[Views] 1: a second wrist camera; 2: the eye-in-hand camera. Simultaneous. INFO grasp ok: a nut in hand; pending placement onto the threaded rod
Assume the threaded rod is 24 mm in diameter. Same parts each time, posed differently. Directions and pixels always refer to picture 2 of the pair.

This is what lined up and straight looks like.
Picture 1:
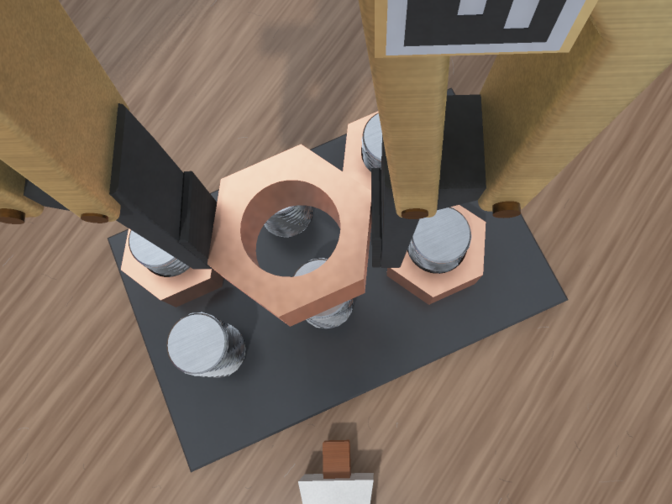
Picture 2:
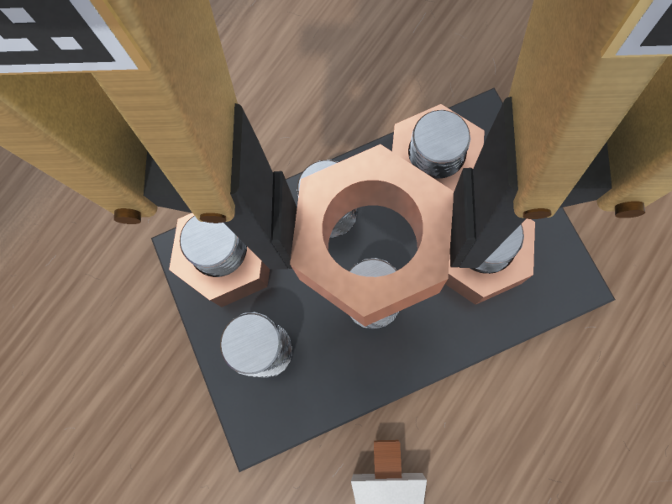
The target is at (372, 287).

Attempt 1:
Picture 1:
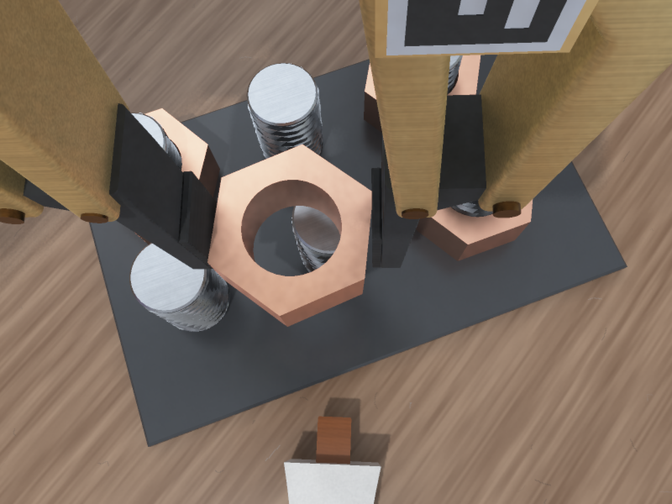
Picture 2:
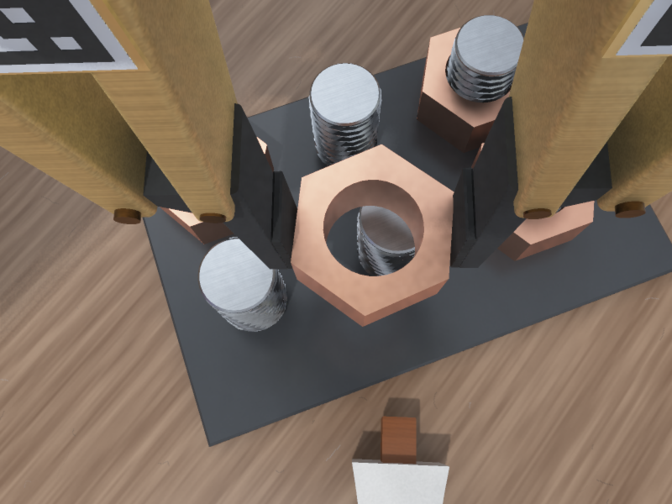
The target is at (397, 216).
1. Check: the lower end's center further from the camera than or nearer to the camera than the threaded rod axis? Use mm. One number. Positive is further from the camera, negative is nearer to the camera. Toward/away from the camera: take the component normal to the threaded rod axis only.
-14.3
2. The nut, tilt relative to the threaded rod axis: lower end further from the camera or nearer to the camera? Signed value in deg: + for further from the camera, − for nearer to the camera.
2
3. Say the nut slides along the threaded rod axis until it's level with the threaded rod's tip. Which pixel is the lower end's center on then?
(369, 257)
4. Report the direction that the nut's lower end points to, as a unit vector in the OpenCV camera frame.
[0.02, 0.25, 0.97]

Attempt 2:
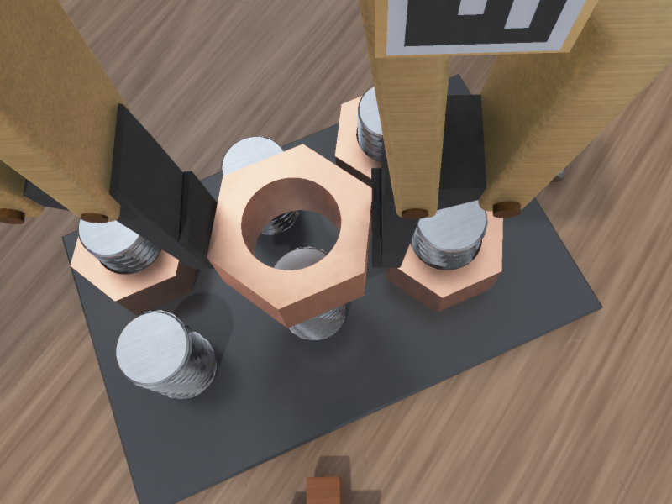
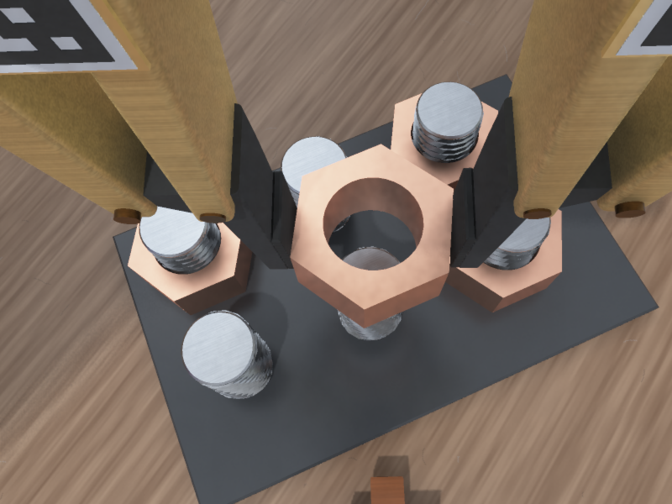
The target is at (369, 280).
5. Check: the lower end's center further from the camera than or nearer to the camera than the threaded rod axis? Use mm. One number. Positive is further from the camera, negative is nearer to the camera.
1.7
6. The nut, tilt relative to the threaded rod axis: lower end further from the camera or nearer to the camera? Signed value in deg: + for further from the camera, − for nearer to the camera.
0
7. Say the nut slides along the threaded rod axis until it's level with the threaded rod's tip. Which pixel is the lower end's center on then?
(372, 275)
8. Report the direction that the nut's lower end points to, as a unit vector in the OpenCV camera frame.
[0.04, 0.34, 0.94]

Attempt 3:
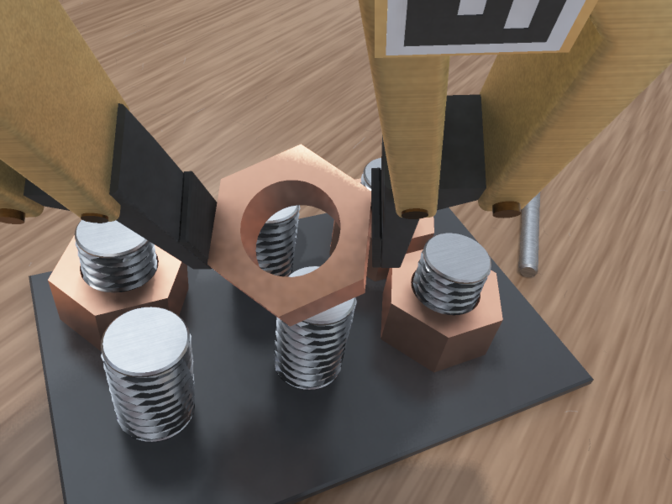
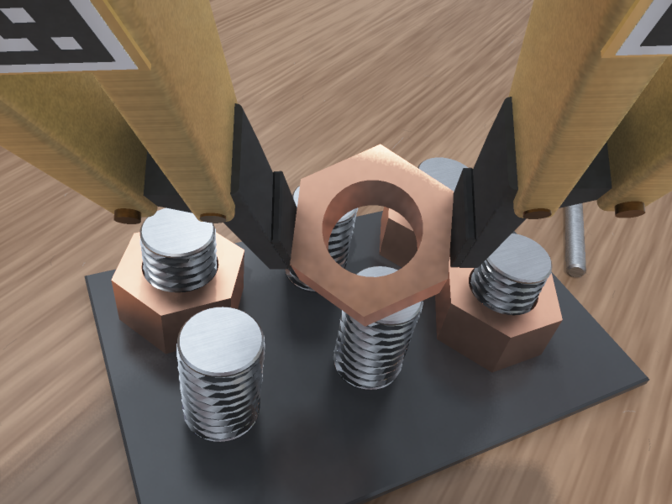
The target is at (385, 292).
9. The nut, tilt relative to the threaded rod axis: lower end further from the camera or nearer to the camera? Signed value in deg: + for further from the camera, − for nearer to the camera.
33
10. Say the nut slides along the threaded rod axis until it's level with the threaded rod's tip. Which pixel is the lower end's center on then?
(362, 290)
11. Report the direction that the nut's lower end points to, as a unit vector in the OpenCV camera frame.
[0.06, 0.24, 0.97]

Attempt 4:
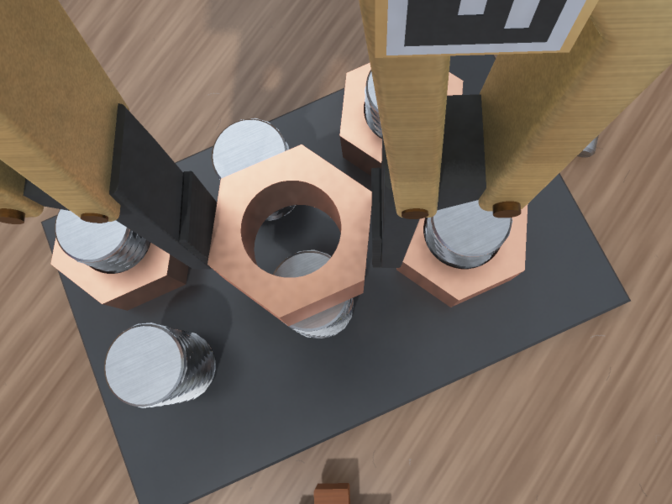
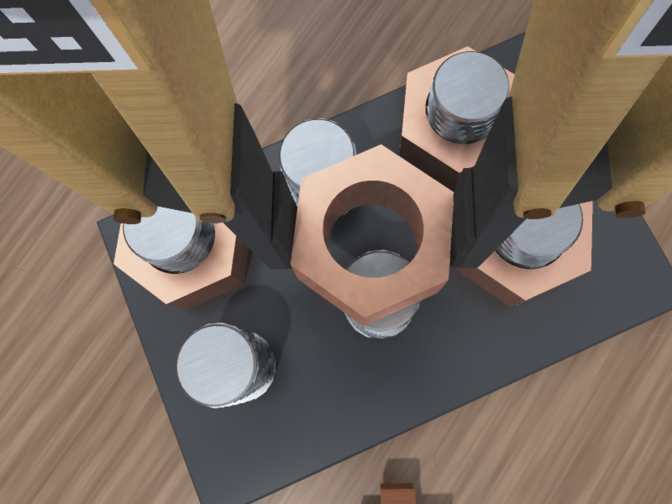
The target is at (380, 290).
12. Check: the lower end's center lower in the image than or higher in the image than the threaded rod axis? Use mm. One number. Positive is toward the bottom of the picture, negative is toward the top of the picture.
-11.4
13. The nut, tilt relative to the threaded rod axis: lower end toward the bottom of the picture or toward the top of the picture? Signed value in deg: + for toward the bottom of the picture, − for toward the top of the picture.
2
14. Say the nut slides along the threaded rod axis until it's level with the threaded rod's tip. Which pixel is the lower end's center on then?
(371, 250)
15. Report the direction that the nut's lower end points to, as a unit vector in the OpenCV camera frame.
[0.03, 0.22, 0.97]

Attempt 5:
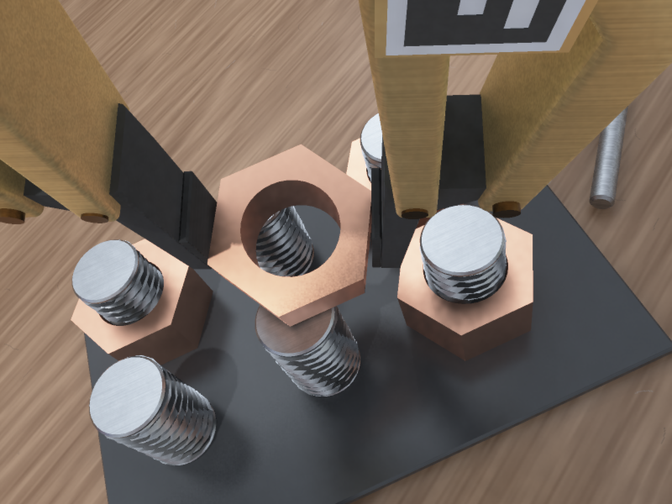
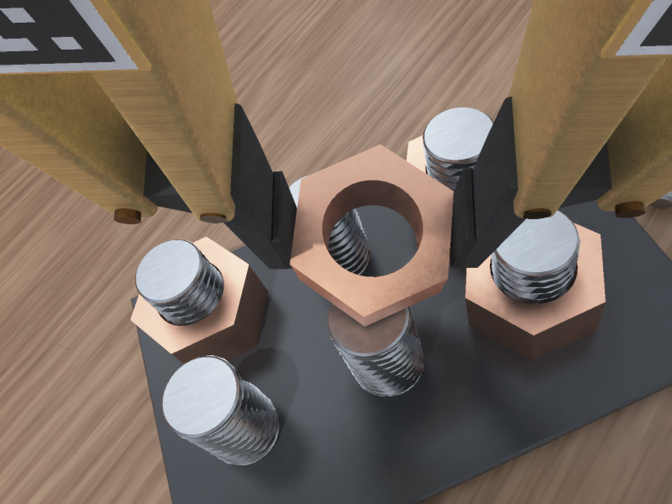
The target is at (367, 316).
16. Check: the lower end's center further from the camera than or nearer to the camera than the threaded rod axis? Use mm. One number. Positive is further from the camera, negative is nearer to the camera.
15.5
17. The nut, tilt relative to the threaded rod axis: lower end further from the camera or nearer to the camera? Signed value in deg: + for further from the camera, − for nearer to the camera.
20
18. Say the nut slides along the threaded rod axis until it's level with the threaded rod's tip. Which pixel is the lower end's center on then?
(377, 260)
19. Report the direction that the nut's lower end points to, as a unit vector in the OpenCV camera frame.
[0.06, 0.24, 0.97]
